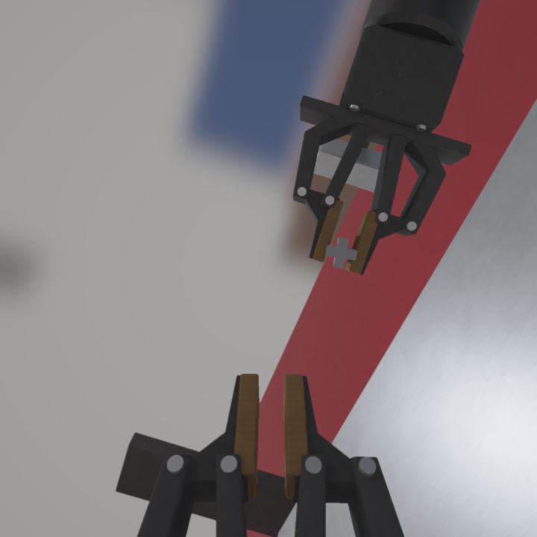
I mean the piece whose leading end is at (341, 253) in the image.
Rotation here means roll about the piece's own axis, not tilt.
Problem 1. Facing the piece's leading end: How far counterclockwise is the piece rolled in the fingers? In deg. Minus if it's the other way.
+8
